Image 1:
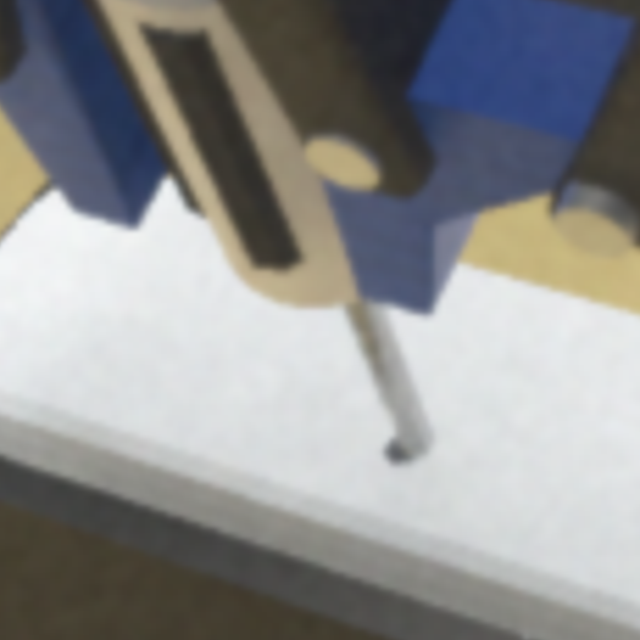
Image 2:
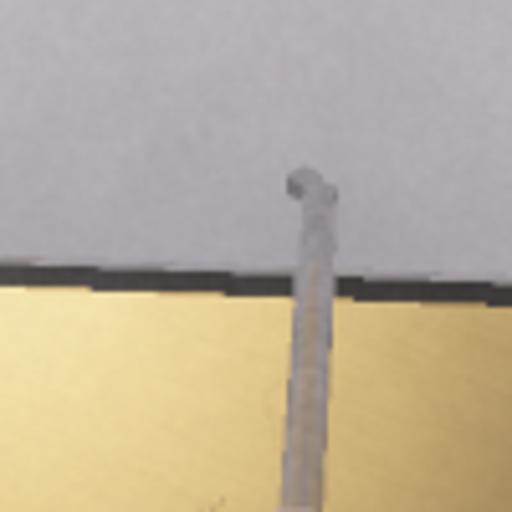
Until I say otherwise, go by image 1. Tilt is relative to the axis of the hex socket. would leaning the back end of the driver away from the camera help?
yes
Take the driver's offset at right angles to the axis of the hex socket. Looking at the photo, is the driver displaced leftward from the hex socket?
No
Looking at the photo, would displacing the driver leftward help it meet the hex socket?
Yes
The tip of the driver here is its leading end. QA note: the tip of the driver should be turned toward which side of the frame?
Left
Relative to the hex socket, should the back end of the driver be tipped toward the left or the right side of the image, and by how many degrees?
Toward the right side, 9 degrees
